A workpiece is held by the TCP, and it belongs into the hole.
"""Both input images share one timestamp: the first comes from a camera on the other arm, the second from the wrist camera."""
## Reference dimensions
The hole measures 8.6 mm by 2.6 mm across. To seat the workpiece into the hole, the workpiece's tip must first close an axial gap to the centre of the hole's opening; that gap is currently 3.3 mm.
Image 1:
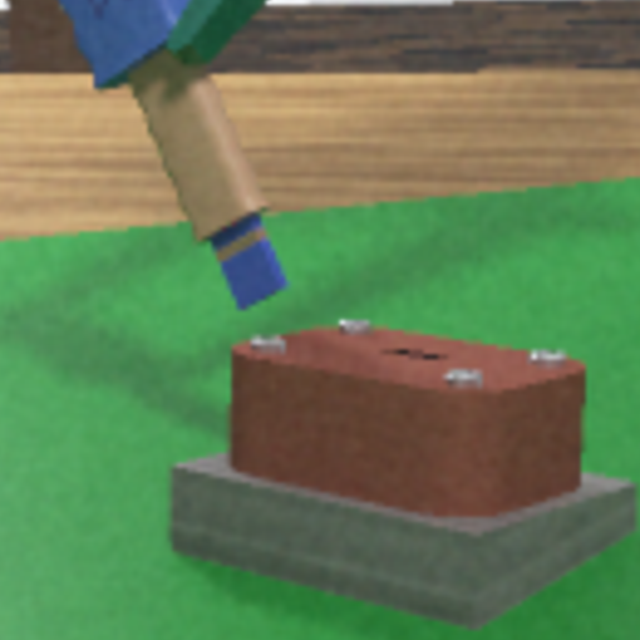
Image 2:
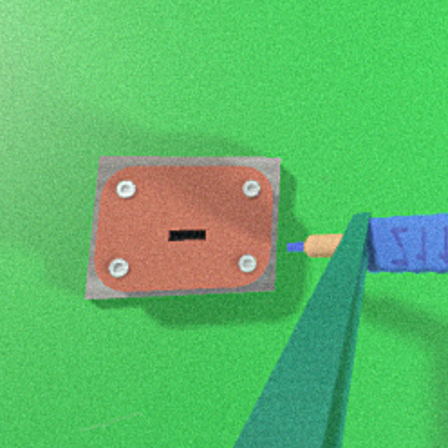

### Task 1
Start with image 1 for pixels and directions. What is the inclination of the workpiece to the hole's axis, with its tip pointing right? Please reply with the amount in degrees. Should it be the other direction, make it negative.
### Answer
+25
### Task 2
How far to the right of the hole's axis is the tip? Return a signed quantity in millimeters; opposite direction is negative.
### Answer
-19.5
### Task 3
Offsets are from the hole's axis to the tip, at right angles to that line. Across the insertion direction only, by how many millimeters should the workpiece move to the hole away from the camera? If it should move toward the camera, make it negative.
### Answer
-18.7 mm
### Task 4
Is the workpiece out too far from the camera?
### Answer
Yes
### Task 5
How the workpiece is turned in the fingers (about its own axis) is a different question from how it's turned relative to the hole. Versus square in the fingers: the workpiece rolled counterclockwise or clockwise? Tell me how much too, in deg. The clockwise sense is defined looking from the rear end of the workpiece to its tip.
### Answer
Counterclockwise, 3°
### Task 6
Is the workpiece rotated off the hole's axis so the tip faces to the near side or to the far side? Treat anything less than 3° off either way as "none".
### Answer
Near side
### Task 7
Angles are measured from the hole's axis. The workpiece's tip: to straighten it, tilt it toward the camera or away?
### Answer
Away, by 16°.
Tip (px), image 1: [264, 298]
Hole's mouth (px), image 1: [415, 354]
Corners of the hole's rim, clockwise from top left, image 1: [380, 350], [393, 348], [449, 357], [437, 360]
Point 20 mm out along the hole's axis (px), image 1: [421, 193]
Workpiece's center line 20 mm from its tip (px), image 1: [205, 161]
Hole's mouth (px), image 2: [187, 235]
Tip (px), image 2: [300, 246]
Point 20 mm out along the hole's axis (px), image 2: [186, 239]
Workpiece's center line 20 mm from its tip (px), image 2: [352, 244]
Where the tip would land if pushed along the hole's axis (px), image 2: [298, 245]
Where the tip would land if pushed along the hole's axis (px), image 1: [263, 323]
